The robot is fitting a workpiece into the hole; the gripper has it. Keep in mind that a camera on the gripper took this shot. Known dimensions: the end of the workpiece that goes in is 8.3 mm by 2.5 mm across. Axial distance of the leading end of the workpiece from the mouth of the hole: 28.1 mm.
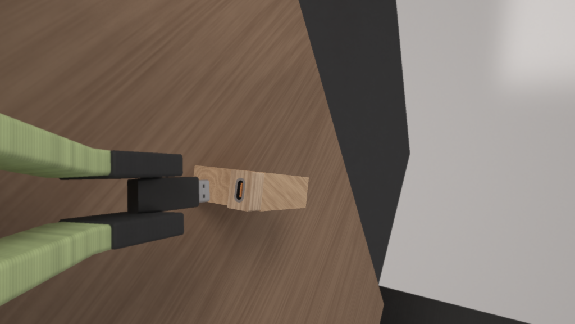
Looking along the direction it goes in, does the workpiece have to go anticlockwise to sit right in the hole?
No
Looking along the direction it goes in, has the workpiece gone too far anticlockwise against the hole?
Yes
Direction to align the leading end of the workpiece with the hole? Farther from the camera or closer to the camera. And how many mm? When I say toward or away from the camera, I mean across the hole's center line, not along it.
Farther, 6.0 mm
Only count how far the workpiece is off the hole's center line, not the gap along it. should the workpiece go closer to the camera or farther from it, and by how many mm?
farther from the camera, 6.0 mm
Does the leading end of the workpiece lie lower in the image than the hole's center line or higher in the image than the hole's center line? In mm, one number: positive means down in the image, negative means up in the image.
0.5
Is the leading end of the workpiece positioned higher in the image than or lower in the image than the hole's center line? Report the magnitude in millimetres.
Lower, 0.5 mm
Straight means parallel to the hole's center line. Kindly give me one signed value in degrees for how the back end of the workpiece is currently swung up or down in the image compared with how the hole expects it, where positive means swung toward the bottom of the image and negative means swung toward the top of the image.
+3.6°
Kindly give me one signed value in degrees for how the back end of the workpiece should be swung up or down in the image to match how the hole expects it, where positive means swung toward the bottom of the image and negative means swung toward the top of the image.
-3.6°
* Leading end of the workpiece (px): [207, 190]
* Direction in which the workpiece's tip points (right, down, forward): [0.48, 0.02, 0.88]
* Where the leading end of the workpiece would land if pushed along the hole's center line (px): [250, 191]
